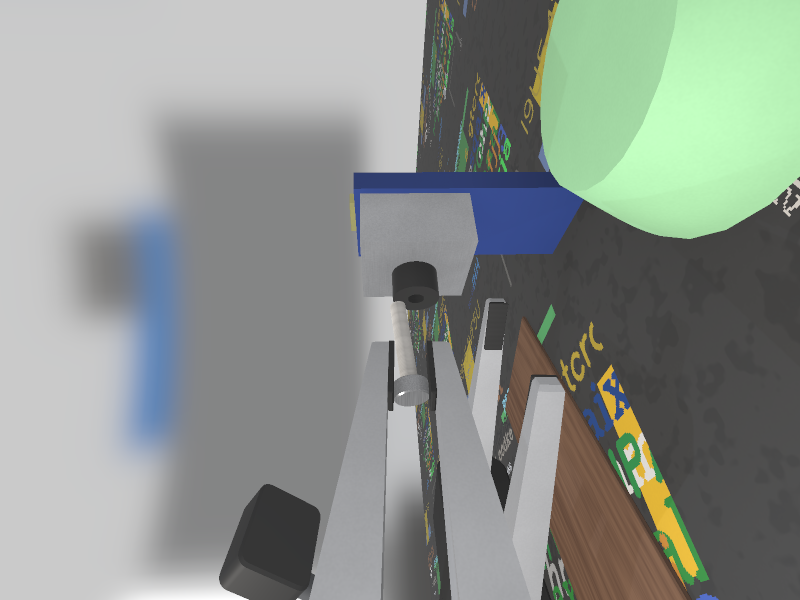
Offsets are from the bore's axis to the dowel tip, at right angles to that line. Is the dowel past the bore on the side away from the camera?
No
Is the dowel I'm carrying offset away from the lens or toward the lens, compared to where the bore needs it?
It's offset toward the lens.
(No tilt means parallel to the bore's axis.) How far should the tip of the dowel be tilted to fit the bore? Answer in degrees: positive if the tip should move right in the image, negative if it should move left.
+5.3°
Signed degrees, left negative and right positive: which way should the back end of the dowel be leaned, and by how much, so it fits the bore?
-5.3°
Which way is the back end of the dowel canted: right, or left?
It's canted right.
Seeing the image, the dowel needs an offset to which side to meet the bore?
The right
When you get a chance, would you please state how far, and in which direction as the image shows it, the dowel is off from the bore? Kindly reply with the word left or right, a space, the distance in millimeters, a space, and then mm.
left 8.0 mm
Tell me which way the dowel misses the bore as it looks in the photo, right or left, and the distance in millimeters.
Left, 8.0 millimeters
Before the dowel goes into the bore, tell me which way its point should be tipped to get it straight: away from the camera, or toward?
Toward
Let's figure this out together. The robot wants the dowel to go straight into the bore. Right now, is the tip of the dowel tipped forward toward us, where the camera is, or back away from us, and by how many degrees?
Back away from us, 7.0 degrees.
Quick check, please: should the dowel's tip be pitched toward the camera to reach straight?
Yes
